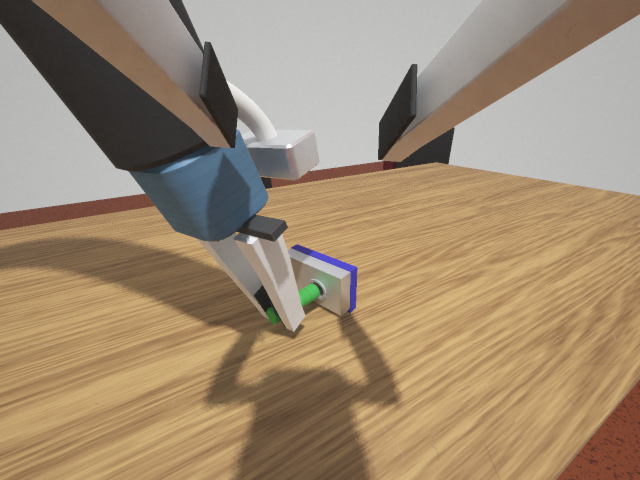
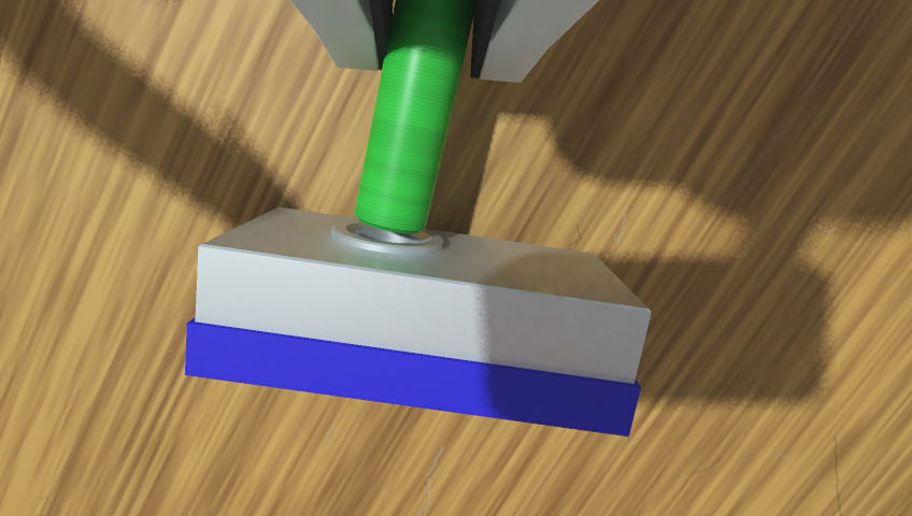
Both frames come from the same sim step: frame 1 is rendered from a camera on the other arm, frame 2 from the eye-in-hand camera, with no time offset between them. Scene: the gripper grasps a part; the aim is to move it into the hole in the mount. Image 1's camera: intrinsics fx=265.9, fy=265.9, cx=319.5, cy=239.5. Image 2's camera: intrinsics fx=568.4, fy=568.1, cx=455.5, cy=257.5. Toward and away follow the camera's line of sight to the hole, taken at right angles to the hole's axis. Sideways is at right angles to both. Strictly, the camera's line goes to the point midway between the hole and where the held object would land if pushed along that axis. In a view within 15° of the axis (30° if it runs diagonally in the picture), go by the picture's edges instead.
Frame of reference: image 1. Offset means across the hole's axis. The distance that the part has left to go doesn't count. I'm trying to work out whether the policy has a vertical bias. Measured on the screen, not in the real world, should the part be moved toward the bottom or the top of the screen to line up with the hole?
Bottom
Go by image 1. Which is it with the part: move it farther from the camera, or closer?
Move it farther from the camera, 0.8 mm.
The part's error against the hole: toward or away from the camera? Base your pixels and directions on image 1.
Toward
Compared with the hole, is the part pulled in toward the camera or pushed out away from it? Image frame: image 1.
Pulled in
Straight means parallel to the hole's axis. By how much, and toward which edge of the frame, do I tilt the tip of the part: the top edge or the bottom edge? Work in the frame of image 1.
4° toward the top edge
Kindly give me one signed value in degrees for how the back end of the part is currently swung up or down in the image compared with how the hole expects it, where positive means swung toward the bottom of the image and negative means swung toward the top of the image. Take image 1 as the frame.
-4°
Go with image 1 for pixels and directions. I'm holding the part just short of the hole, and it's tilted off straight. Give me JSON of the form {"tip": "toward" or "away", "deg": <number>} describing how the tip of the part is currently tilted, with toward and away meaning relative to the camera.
{"tip": "toward", "deg": 3}
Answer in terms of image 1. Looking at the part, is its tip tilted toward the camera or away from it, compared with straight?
toward
